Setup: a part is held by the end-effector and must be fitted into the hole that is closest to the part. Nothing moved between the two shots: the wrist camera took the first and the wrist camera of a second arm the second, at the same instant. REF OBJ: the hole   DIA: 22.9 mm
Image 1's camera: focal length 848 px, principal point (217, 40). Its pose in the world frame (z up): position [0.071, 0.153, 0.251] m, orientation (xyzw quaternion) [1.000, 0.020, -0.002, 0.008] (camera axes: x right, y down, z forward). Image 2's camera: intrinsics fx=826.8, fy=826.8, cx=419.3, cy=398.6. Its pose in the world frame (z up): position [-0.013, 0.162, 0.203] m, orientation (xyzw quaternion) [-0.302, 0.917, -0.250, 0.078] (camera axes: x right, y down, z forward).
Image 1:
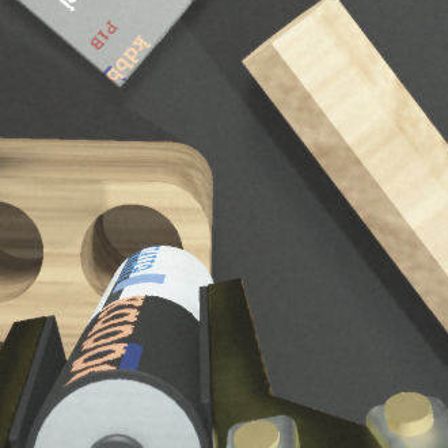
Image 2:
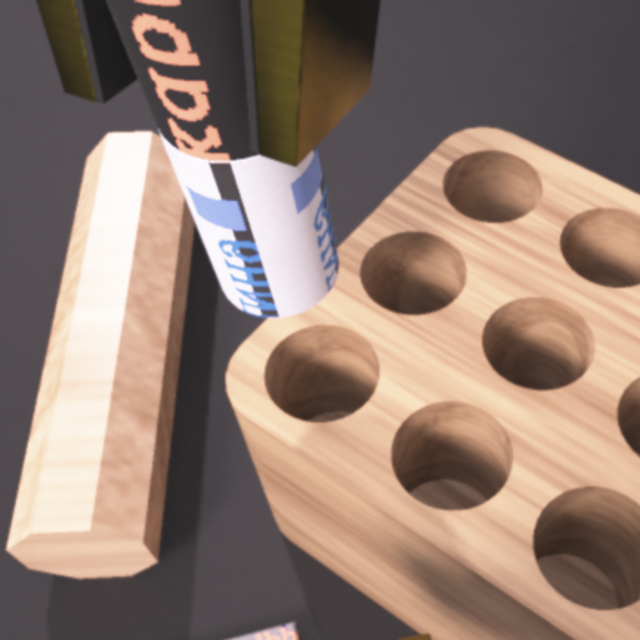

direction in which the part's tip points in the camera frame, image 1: [0.01, 0.04, 1.00]
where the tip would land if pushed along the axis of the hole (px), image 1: (169, 266)
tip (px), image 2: (280, 269)
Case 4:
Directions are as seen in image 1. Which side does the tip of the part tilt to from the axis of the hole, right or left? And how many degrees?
right, 1°
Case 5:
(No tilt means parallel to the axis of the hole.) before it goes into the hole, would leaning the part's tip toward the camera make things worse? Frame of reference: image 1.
no
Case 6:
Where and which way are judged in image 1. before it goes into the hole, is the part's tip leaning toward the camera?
no
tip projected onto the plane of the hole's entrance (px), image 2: (296, 344)
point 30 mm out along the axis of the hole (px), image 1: (114, 299)
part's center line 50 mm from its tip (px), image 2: (209, 23)
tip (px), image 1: (162, 300)
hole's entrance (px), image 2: (322, 372)
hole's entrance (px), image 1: (131, 255)
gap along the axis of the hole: 23.5 mm
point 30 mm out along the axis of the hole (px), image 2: (305, 275)
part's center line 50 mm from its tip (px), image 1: (135, 398)
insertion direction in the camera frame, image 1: [0.00, -0.01, 1.00]
